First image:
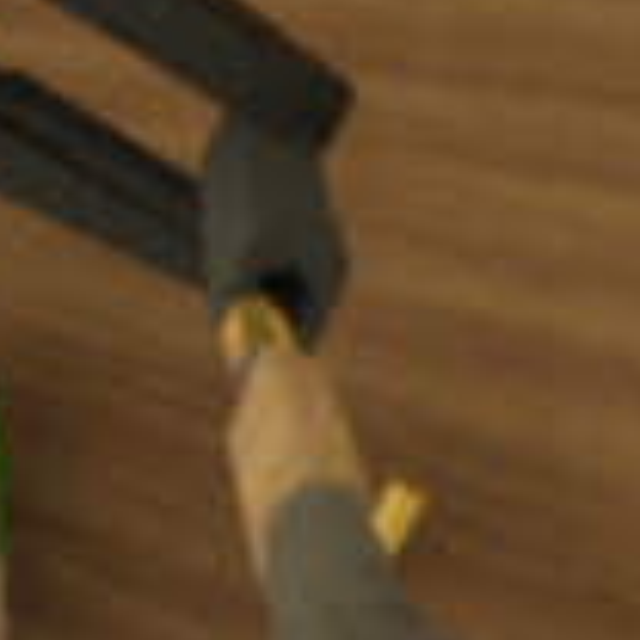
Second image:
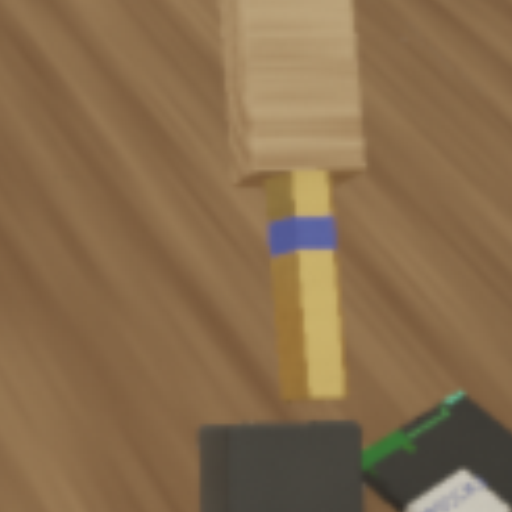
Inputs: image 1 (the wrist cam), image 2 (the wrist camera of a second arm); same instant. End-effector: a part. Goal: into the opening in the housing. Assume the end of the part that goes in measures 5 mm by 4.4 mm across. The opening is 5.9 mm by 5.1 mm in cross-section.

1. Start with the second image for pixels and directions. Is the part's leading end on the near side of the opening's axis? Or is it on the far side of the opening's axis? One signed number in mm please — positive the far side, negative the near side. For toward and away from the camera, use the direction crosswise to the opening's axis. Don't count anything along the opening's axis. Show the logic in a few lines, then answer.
The second image: tip at [315, 399], opening at [276, 422]
The first image: tip at [252, 323], opening at [281, 298]
Let g be the gap along the axis, d the offset away from the second image's camera, and s the offset to the right in the second image
s ≈ 2.8 mm
In the second image it looks 1.5 mm out along the axis: 1.0 g = 1.5
In the first image it looks 1.6 mm out along the axis: 0.37 g + 0.72 d + 0.59 s = 1.6
Solving: g = 1.5 mm, d = -0.8 mm
=> -0.8
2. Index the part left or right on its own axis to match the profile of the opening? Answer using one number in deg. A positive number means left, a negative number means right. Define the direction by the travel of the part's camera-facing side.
+3
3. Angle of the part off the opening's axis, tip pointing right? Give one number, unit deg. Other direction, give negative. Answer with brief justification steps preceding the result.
Tip at [315, 399]
20 mm back along its center line: [294, 122]
If it were straight, that would be at [306, 118]
The difference has a component of 12.4 px left
At about 14.34 px/mm, that's 12.4 / 14.34 = 0.9 mm
Its tail end leans asin(0.9 / 20) = 3° that way, so its tip points right
=> +3
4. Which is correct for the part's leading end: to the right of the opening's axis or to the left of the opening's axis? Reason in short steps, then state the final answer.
Tip at [315, 399], opening at [276, 422]
Gap along the axis ≈ 1.5 mm
Pushed straight in, it lands at [316, 421]
Its miss has a component of 39.6 px right
Scale that way ≈ 14.31 px/mm
Offset = 39.6 / 14.31 = 2.8 mm
=> right
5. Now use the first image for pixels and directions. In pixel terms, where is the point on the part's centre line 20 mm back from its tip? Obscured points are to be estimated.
[282, 424]
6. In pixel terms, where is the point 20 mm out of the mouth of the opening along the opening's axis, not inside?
[299, 398]
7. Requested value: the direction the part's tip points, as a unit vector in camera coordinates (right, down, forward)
[-0.01, -0.24, 0.97]
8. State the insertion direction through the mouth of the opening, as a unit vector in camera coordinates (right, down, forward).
[0.04, -0.25, 0.97]
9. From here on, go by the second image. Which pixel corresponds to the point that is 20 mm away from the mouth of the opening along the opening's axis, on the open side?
[267, 145]
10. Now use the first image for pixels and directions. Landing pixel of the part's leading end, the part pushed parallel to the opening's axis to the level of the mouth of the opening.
[251, 316]
